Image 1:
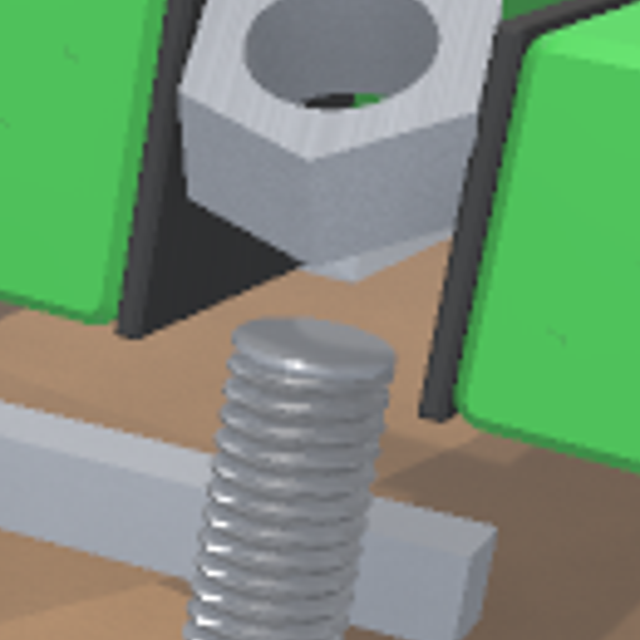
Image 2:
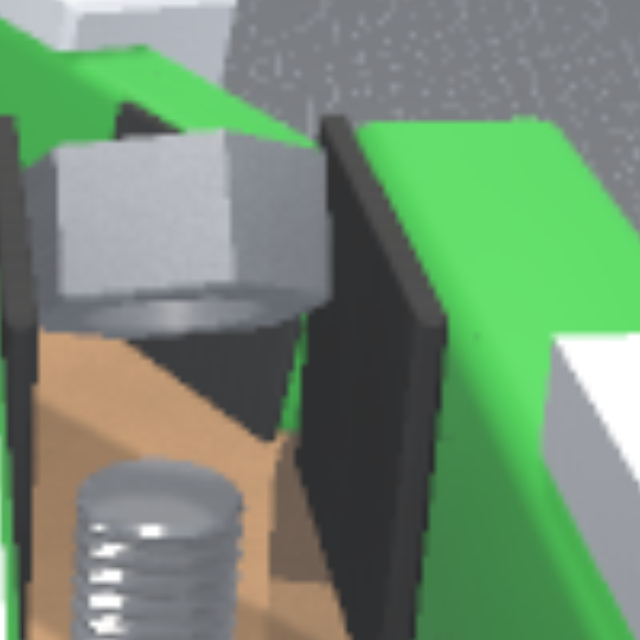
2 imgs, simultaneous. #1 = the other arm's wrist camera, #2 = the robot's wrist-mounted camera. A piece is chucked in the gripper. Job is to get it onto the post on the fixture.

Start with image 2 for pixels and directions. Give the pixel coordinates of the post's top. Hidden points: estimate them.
[160, 492]
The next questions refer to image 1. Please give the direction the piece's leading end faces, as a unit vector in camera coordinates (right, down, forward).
[0.20, 0.61, 0.76]
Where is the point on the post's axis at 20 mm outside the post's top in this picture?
[374, 3]
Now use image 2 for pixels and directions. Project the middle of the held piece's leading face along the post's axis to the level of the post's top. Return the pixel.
[164, 492]
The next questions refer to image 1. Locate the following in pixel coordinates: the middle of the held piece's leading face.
[343, 155]
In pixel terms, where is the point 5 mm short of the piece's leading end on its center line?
[341, 90]
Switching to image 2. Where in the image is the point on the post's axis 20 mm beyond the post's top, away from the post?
[176, 166]
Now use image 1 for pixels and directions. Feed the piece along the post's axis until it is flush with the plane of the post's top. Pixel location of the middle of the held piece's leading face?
[311, 340]
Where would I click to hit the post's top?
[315, 341]
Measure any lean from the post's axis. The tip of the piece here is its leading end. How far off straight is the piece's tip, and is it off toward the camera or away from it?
30.7°, away from the camera
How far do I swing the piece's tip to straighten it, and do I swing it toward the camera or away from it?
30.7°, toward the camera
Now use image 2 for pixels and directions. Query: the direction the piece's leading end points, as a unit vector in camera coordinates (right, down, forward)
[0.03, 0.96, -0.29]
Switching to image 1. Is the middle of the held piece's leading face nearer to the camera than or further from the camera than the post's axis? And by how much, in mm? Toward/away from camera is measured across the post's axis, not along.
Further, 0.1 mm
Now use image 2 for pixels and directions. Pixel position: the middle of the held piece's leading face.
[173, 315]
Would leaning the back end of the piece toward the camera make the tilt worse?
No
